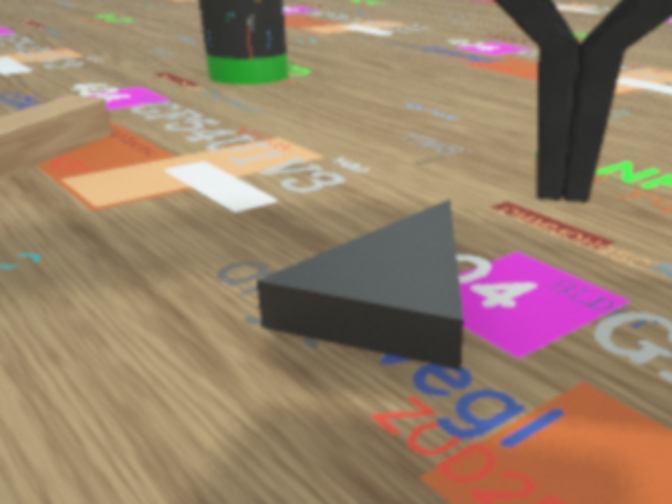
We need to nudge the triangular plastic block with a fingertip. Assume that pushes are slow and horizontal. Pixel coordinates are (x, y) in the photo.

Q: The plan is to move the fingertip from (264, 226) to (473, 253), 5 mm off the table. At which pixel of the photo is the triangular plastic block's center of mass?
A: (393, 281)

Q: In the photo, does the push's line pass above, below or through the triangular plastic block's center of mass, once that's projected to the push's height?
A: Above it

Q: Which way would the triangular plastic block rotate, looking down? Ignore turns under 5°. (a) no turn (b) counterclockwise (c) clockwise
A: c
